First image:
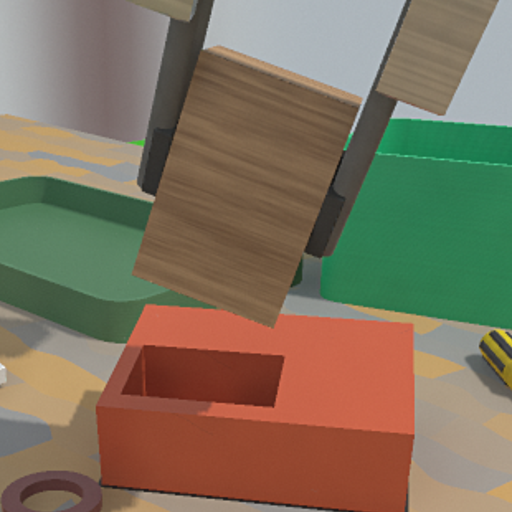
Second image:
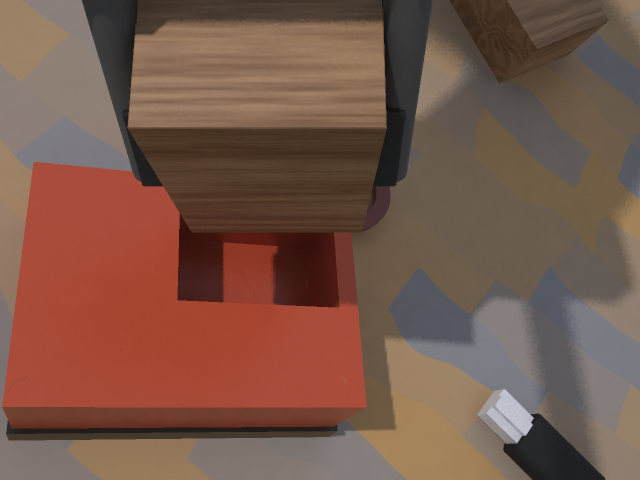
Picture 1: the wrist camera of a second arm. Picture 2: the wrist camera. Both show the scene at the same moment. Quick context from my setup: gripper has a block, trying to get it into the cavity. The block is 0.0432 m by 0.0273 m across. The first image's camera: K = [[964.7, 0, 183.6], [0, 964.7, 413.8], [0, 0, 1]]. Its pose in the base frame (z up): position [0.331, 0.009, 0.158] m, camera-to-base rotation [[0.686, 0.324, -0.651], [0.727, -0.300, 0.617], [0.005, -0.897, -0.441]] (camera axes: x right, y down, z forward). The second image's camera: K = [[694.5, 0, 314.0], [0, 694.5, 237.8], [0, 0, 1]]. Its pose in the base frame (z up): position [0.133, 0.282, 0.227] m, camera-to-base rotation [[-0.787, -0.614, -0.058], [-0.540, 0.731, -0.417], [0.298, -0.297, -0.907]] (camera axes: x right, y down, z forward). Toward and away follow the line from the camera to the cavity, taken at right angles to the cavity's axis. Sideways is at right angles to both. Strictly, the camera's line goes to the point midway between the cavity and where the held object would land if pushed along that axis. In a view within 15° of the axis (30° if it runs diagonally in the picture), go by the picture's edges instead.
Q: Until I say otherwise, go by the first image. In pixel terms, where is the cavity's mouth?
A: (205, 374)
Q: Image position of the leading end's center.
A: (210, 288)
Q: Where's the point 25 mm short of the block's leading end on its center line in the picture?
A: (238, 209)
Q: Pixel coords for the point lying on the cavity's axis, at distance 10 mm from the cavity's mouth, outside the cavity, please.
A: (205, 347)
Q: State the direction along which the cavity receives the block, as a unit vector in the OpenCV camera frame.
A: [0.02, 0.84, 0.55]
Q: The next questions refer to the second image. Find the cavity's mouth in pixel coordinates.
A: (259, 253)
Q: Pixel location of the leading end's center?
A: (277, 182)
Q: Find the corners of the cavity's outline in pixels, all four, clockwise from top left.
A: (180, 198), (332, 212), (339, 307), (177, 300)
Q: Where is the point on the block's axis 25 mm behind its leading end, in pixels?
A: (272, 143)
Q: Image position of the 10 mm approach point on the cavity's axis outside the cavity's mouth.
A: (267, 239)
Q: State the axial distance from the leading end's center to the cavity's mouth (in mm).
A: 33.1
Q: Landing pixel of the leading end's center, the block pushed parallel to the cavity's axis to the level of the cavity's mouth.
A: (250, 235)
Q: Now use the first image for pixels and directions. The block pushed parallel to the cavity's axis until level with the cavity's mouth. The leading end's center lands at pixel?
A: (210, 384)
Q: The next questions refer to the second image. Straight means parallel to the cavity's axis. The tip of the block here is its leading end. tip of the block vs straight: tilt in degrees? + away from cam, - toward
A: +16°
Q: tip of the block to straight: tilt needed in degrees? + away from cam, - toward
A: -16°
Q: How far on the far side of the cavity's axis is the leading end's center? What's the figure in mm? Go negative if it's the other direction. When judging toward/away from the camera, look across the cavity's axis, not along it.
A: 3.8
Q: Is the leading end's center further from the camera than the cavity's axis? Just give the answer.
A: yes
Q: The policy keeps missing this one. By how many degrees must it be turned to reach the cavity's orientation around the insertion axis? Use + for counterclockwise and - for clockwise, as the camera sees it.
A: 2°
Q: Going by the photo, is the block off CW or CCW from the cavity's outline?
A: It's off 2° CW.
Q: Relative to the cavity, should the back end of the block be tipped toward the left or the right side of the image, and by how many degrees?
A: Toward the right side, 11 degrees
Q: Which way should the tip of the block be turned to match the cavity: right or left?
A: Left
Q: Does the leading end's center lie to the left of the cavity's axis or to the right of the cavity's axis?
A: left
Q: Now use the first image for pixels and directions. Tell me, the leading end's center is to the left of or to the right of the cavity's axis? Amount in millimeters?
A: 1.8 mm right
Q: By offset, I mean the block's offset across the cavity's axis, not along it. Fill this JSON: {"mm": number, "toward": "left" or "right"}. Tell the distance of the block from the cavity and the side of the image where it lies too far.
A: {"mm": 1.8, "toward": "right"}
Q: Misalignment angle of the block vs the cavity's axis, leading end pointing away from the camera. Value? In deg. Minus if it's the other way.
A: -6
